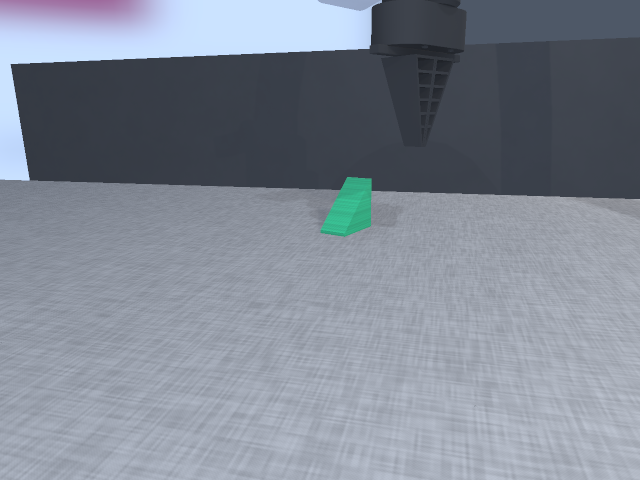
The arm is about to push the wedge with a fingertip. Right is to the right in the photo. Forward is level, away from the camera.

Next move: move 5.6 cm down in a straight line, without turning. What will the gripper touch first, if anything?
Nothing
